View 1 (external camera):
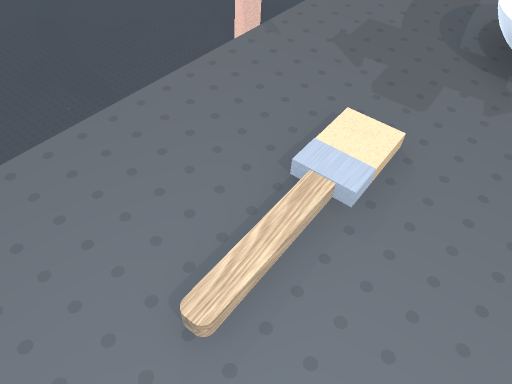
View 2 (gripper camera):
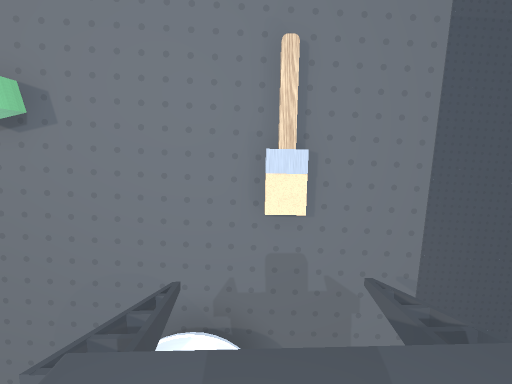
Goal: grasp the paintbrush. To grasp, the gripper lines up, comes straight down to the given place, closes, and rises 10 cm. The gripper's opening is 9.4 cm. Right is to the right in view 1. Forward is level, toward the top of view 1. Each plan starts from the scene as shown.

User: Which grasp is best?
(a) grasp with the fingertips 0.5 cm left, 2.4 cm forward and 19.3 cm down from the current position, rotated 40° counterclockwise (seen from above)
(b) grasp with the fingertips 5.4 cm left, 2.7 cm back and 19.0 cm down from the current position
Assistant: (b)

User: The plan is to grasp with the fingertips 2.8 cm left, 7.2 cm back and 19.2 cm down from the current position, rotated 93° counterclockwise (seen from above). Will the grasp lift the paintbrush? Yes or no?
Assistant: No

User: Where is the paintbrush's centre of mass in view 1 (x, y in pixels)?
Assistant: [318, 186]
